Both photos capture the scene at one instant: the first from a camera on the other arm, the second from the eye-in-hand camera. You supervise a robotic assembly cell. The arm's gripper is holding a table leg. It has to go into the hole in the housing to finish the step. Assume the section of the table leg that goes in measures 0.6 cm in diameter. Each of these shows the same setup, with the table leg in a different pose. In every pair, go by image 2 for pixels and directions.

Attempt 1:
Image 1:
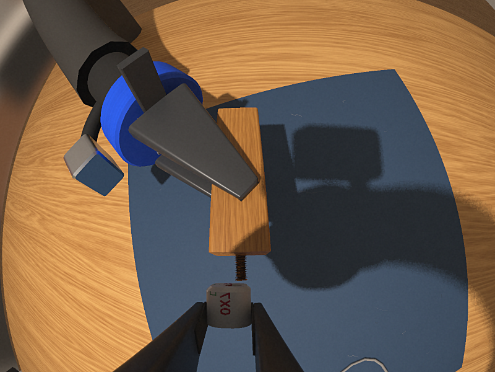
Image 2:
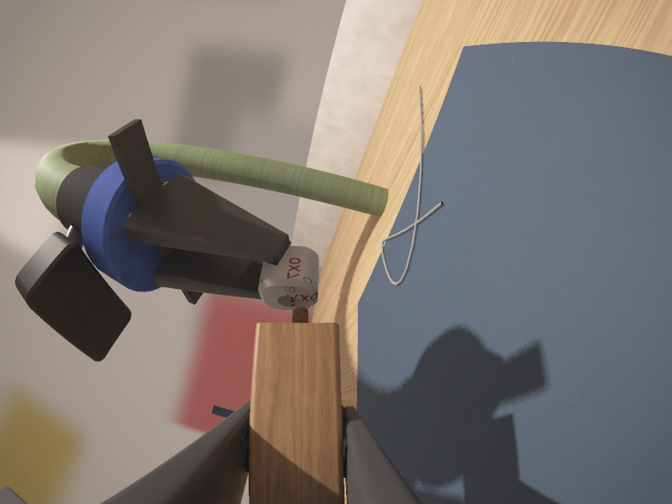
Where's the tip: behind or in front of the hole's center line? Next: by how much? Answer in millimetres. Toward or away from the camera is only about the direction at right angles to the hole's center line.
Behind, 2.8 mm

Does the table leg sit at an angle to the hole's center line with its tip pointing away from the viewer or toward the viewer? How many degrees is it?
Away, 1 degree
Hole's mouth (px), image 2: (287, 301)
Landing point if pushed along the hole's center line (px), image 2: (300, 306)
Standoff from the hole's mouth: 1.7 mm

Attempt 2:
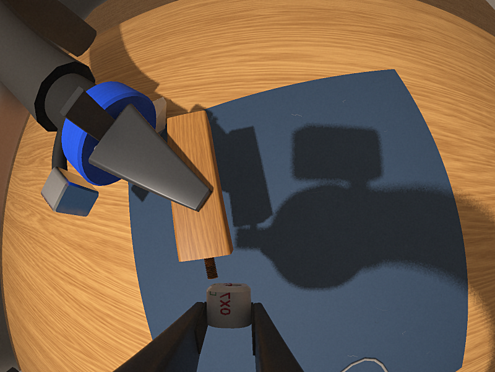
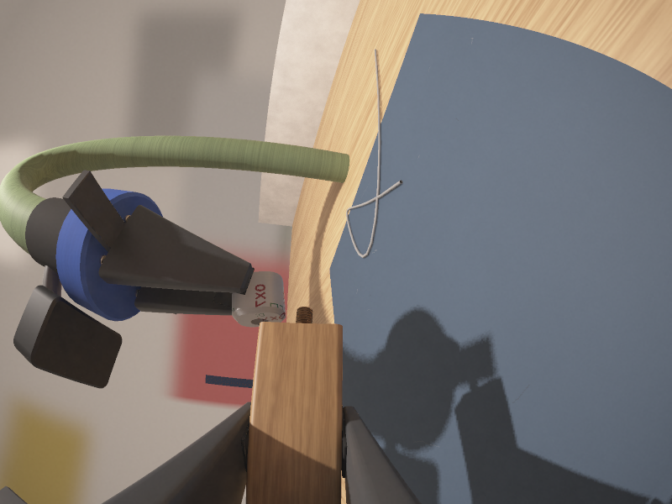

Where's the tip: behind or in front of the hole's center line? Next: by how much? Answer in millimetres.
In front, 13.7 mm

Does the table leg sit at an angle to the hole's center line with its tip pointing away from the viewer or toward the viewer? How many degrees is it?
Away, 9 degrees
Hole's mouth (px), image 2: (259, 321)
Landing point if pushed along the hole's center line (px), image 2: (304, 306)
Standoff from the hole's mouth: 1.6 mm
